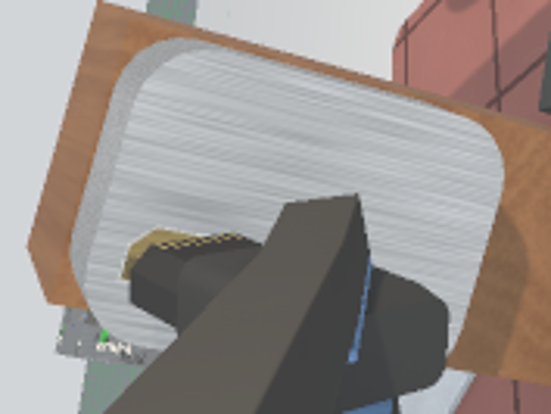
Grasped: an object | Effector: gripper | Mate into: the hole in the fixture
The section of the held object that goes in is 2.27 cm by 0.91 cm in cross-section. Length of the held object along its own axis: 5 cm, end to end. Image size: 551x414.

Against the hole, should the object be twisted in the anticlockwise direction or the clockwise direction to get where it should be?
clockwise
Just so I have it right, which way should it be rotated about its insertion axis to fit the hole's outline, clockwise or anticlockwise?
Clockwise
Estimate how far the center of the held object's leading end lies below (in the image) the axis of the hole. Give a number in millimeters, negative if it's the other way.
-1.1
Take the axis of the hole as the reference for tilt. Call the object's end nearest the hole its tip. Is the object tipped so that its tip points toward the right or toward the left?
Its tip points toward the left.
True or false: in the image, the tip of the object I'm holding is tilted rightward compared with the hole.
False
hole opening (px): (195, 263)
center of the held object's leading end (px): (191, 264)
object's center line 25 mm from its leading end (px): (277, 305)
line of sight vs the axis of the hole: 21°
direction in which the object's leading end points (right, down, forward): [-0.68, -0.14, 0.72]
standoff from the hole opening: 3.7 mm
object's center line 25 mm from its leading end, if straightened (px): (228, 311)
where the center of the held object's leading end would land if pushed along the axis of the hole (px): (186, 258)
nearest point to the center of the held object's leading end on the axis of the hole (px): (200, 270)
